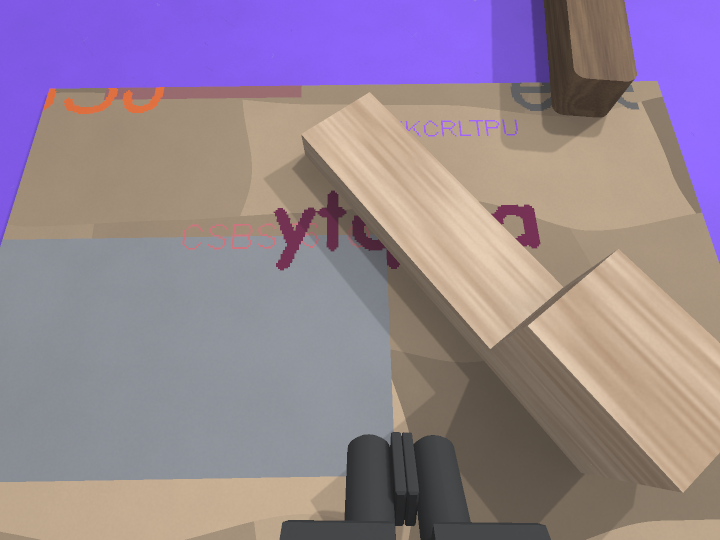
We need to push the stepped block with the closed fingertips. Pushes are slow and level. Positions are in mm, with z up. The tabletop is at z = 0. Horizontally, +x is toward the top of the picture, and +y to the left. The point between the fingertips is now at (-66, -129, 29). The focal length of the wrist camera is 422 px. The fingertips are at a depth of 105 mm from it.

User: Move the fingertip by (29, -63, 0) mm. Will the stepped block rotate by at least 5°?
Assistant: Yes

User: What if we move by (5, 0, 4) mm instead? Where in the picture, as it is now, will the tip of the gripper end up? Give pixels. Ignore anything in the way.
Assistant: (400, 424)

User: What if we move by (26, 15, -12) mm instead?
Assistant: (342, 351)

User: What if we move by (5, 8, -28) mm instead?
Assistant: (367, 427)
